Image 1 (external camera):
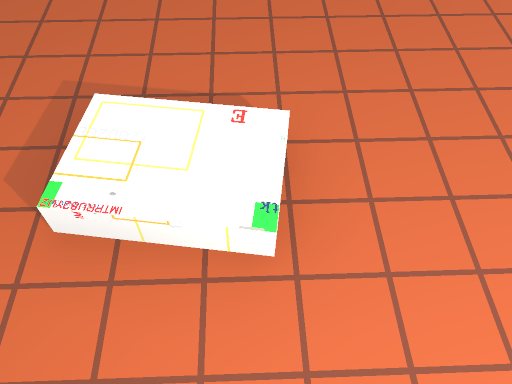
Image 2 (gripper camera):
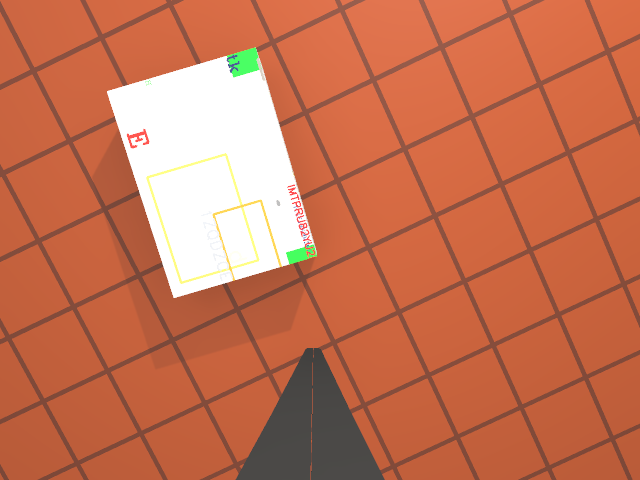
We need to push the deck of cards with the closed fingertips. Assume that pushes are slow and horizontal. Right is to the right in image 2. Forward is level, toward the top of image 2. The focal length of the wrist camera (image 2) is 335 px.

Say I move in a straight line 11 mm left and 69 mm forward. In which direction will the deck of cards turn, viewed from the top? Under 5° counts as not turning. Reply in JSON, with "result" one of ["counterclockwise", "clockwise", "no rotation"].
{"result": "counterclockwise"}
